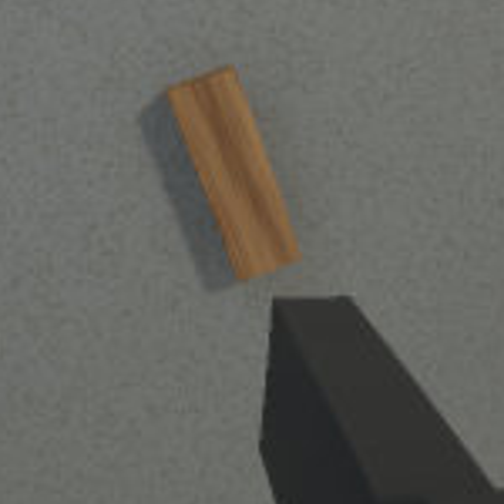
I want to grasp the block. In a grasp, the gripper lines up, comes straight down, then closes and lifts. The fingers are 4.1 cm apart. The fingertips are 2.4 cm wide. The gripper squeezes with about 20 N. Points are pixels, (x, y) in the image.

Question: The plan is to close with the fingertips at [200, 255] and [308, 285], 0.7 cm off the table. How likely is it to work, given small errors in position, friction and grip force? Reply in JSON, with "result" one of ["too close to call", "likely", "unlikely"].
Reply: {"result": "too close to call"}
